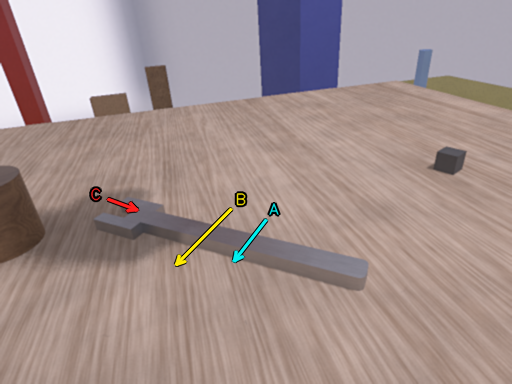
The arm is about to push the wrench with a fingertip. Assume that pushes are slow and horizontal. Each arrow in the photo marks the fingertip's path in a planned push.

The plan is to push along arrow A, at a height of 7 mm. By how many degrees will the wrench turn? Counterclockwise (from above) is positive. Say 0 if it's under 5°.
-19
